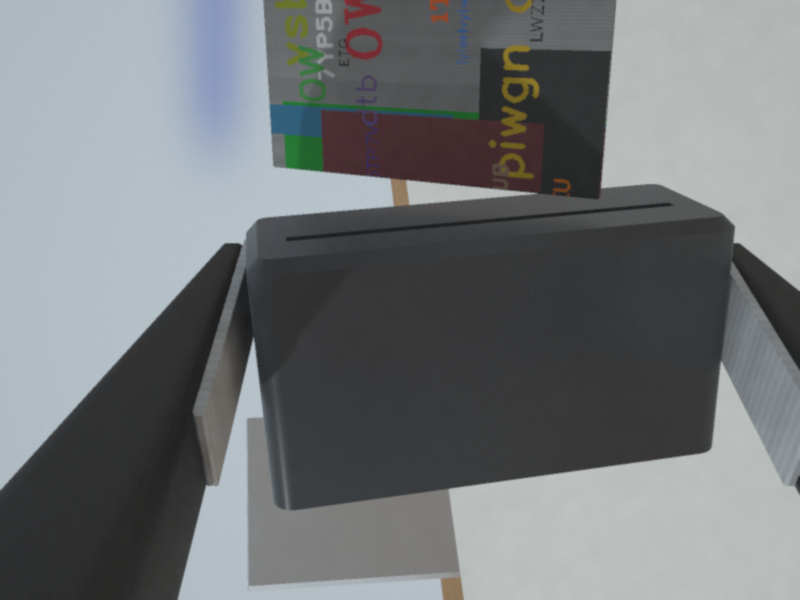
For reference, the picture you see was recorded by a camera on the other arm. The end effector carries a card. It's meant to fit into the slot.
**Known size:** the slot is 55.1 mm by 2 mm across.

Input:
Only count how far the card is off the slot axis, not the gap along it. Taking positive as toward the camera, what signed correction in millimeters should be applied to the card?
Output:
+12 mm

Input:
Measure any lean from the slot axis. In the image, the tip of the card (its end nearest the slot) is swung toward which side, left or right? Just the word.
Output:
left

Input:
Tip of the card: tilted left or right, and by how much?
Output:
Left by 2°

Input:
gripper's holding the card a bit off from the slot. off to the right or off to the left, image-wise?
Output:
to the left

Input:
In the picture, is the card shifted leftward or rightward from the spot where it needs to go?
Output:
It's shifted leftward.

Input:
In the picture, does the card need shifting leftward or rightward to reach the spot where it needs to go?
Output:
It needs shifting rightward.
